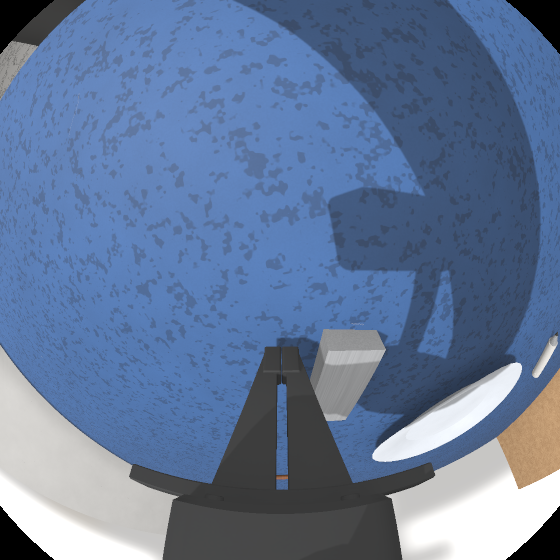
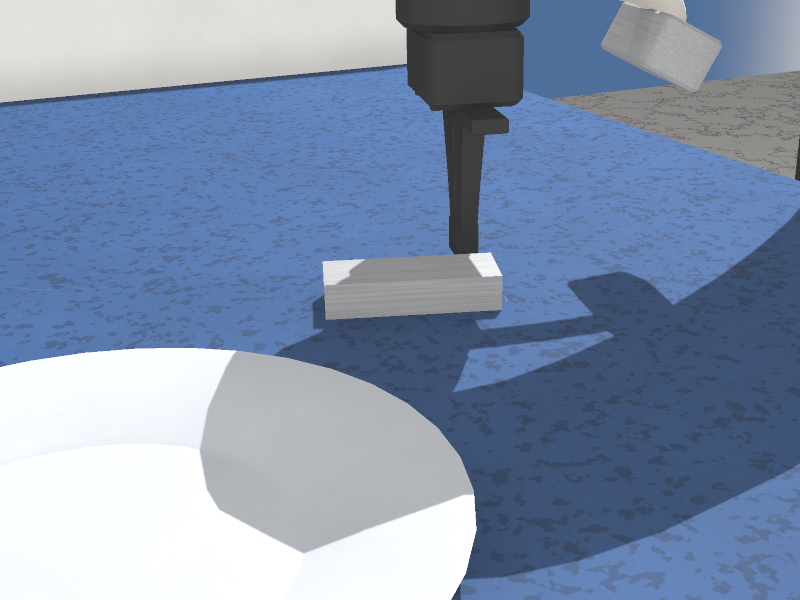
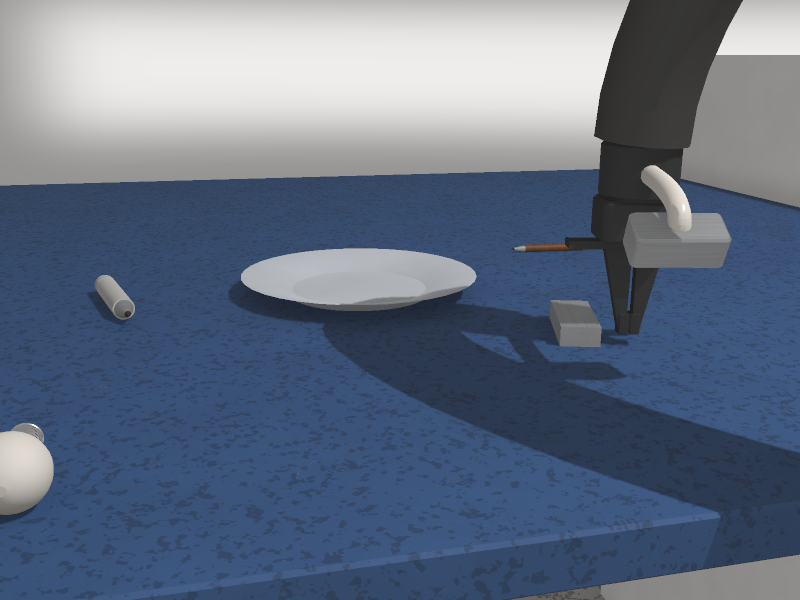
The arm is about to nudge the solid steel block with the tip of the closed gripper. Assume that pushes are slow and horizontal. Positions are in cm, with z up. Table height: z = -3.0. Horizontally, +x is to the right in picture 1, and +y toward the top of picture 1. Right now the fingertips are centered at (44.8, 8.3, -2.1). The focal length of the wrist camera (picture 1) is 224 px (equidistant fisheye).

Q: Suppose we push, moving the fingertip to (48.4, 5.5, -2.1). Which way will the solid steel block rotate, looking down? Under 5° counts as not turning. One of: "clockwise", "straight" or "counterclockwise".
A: clockwise
